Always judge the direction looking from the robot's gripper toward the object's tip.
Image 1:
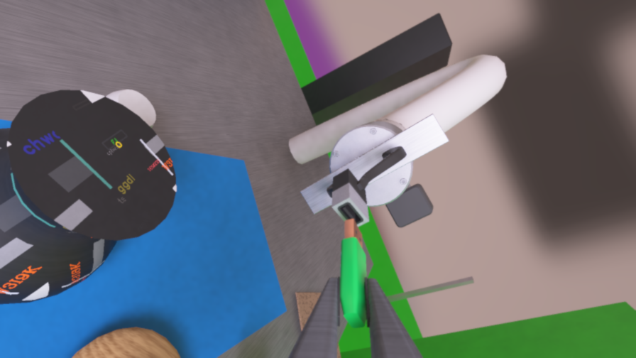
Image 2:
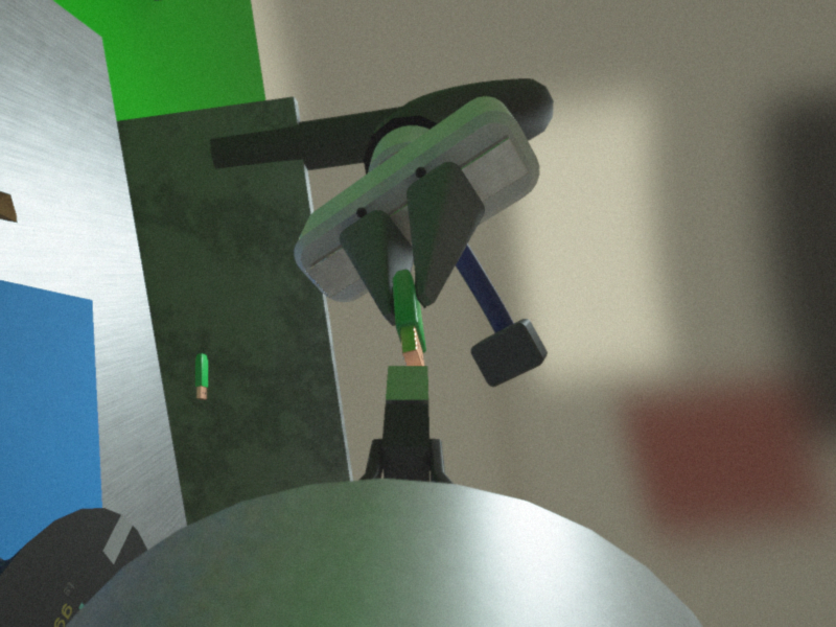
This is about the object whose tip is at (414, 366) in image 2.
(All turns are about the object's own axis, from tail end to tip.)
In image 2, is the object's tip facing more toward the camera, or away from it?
Toward
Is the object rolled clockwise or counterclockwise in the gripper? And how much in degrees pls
21° counterclockwise
